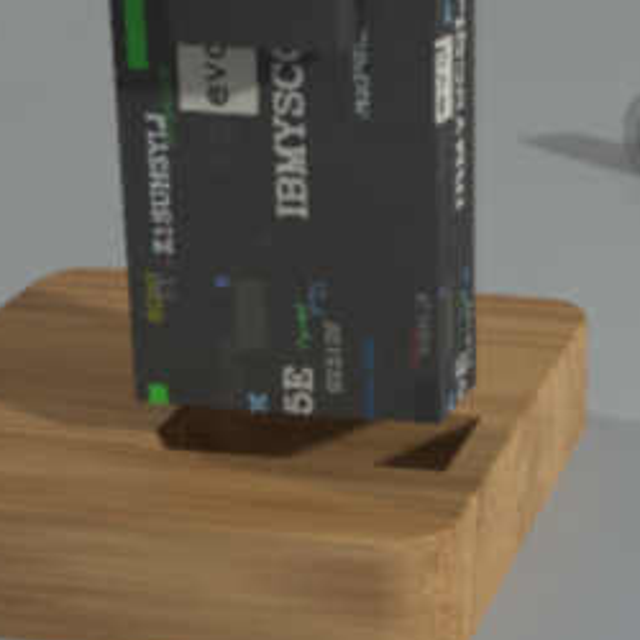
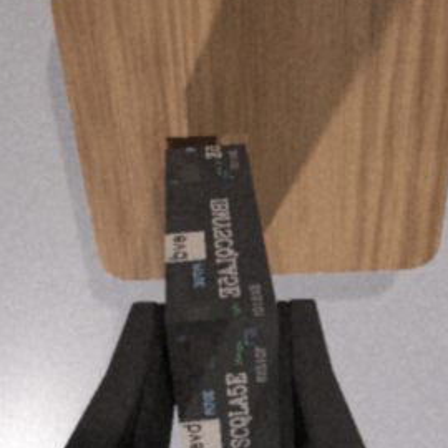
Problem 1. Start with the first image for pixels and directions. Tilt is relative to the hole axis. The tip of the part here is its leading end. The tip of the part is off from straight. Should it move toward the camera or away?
away

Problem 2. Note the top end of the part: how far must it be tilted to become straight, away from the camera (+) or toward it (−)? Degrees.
-4°

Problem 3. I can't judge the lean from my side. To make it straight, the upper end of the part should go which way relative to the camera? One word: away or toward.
toward
